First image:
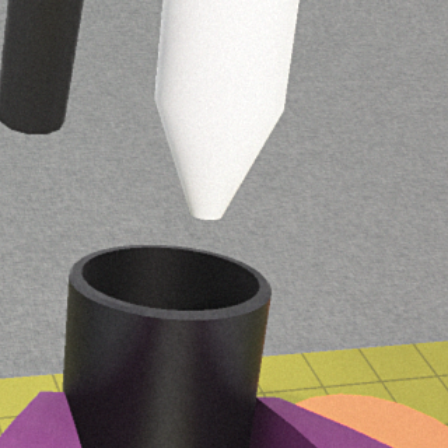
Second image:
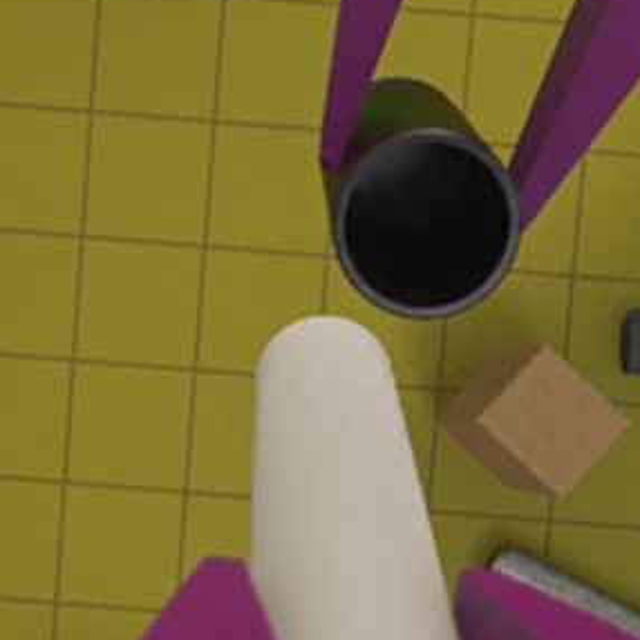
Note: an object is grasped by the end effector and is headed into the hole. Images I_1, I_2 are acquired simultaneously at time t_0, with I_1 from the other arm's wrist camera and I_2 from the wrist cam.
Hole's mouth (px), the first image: [170, 276]
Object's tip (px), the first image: [206, 215]
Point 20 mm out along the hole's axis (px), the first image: [190, 76]
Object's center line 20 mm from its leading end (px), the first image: [226, 35]
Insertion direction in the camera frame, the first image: [-0.05, 0.90, 0.44]
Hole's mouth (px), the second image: [427, 227]
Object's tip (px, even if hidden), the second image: [320, 351]
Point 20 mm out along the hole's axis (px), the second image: [444, 265]
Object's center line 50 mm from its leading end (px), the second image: [336, 504]
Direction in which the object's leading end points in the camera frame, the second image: [0.02, -0.37, 0.93]
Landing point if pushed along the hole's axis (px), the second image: [320, 348]
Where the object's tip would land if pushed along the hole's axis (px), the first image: [204, 228]
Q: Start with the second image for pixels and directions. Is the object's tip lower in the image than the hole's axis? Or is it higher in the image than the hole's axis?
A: Lower
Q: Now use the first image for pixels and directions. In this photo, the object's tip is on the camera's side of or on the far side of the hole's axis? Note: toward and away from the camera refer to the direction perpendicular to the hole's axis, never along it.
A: Far side
